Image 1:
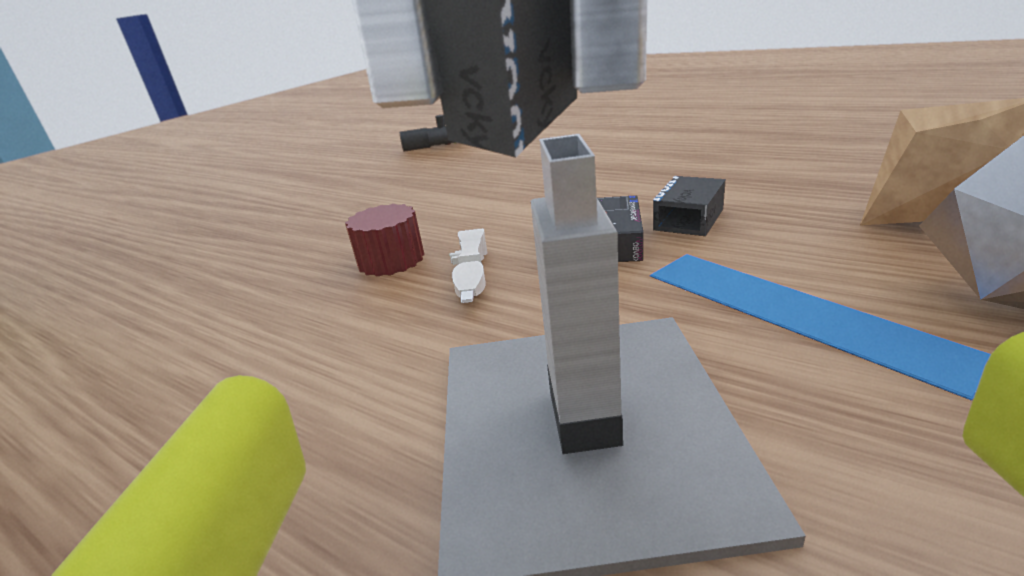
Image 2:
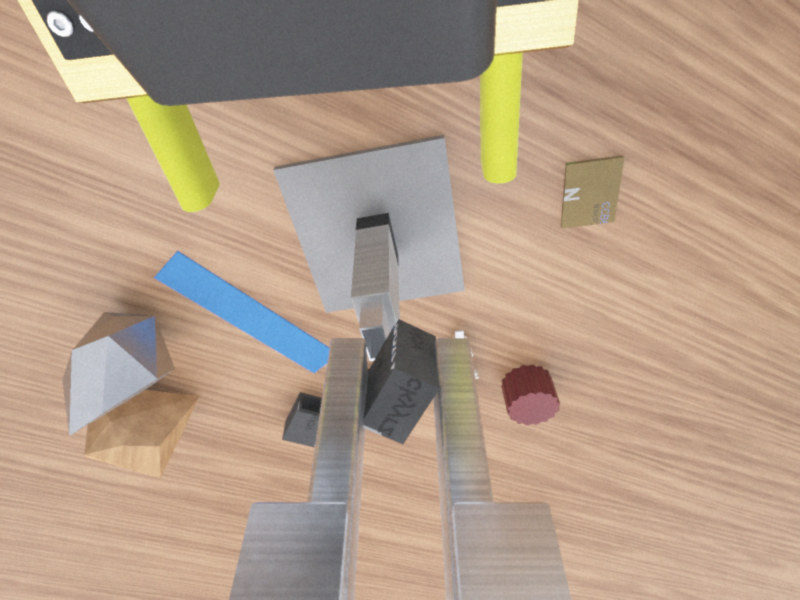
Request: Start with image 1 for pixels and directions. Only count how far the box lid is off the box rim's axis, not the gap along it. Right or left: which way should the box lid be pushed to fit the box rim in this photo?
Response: It should be pushed to the right.
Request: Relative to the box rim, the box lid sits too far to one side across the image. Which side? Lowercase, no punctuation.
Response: left
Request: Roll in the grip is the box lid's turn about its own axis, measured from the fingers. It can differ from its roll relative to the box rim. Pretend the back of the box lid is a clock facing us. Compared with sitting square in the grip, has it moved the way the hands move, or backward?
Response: It has moved the way the hands move, 27°.
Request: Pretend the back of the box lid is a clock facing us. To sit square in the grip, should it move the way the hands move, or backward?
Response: It should move backward, 27°.
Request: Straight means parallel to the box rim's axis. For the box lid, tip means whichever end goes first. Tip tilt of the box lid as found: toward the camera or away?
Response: As found, the tip is tilted 16° away from the camera.
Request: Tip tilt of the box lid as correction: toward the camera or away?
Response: As correction, the tip should be tilted 16° toward the camera.
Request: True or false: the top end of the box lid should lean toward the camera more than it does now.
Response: False
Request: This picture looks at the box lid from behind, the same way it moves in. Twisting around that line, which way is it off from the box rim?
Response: Clockwise.
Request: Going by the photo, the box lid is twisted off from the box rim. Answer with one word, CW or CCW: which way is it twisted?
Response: CW
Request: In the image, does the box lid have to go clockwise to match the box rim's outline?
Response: No.
